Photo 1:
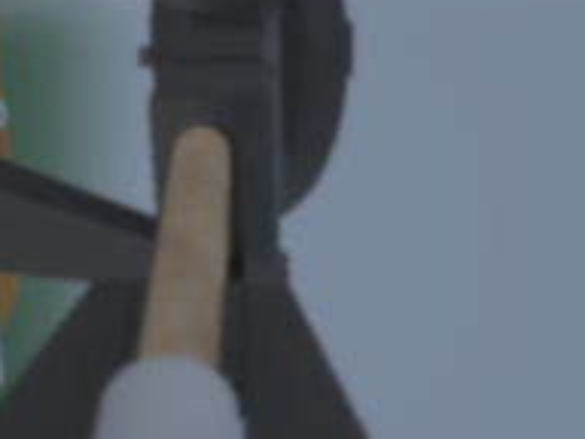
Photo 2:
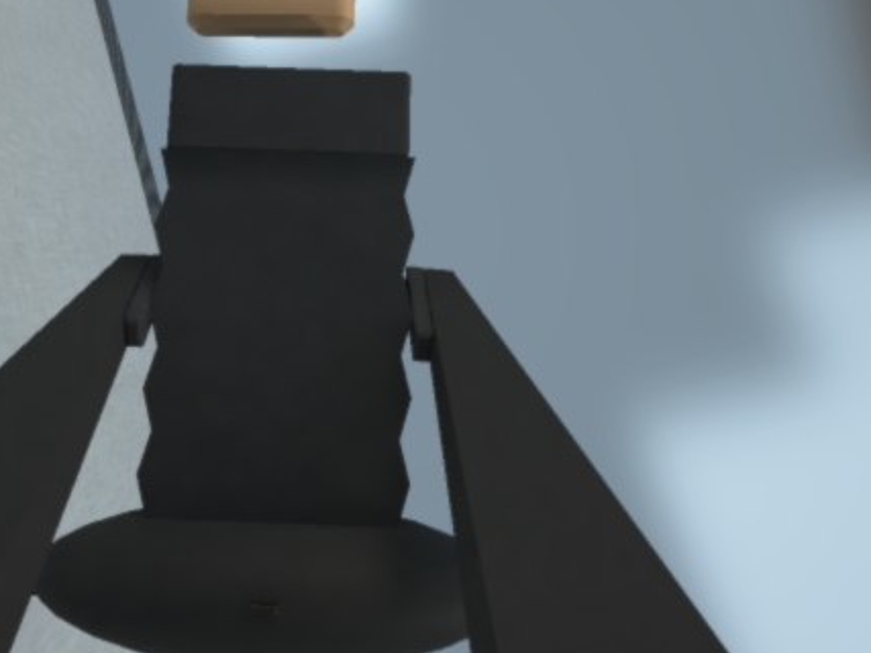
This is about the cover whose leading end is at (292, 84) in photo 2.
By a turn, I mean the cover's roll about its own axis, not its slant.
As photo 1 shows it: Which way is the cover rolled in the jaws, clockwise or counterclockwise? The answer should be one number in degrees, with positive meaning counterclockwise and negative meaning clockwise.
0
